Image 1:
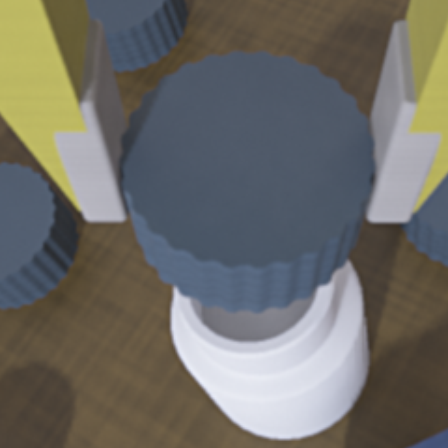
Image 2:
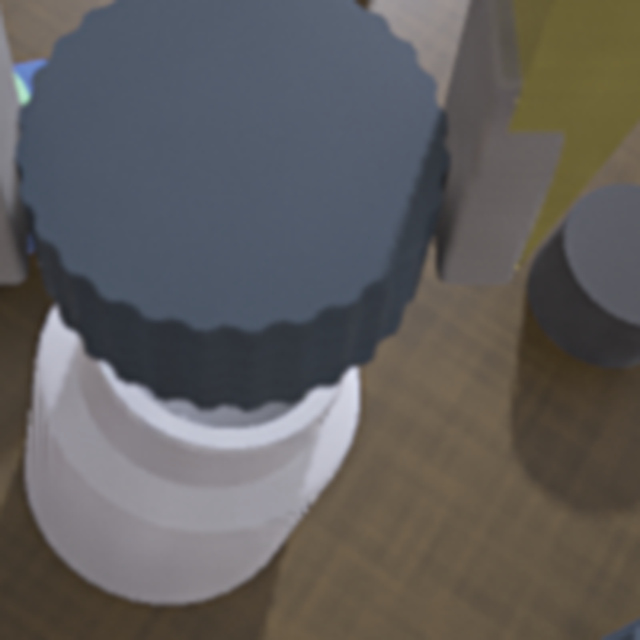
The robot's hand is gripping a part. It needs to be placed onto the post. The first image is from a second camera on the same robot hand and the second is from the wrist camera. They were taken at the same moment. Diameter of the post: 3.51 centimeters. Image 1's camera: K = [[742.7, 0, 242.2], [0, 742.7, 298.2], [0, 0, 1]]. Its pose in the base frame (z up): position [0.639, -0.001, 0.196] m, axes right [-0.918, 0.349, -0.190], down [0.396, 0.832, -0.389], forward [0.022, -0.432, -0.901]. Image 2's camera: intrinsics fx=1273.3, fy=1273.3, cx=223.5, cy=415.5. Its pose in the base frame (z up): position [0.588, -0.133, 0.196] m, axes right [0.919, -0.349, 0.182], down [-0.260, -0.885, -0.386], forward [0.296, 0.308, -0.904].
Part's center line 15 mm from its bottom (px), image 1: (247, 163)
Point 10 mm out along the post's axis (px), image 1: (243, 259)
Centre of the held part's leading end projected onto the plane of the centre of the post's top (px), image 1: (269, 268)
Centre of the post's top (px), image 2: (222, 325)
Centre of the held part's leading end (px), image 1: (247, 208)
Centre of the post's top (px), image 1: (252, 279)
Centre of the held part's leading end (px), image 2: (231, 236)
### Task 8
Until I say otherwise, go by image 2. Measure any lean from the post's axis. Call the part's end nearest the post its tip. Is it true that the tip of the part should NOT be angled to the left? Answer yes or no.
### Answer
no
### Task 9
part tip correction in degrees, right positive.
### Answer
-10
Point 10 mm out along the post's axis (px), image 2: (237, 288)
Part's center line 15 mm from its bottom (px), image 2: (232, 155)
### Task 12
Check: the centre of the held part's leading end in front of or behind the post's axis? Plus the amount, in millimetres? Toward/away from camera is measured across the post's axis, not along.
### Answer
In front, 3.5 mm
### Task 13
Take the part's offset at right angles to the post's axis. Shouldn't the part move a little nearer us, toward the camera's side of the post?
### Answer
No
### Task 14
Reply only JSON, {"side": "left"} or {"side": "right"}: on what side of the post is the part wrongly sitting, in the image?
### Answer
{"side": "left"}
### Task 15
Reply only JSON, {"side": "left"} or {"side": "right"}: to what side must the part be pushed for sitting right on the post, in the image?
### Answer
{"side": "right"}
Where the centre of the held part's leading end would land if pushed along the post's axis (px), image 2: (193, 340)
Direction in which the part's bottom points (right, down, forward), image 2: [0.00, 0.39, 0.92]
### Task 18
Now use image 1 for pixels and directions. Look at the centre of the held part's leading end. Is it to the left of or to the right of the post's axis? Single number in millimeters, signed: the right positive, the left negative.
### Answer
4.3
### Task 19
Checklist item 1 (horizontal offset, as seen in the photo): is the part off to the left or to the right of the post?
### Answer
Right
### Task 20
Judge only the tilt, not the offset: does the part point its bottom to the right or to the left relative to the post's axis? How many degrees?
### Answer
Left, 10°
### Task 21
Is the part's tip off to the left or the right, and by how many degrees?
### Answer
The left, 10°
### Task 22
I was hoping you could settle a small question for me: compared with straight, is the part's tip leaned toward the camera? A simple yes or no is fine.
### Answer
No
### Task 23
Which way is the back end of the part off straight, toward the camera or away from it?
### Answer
Toward the camera, by 4°.
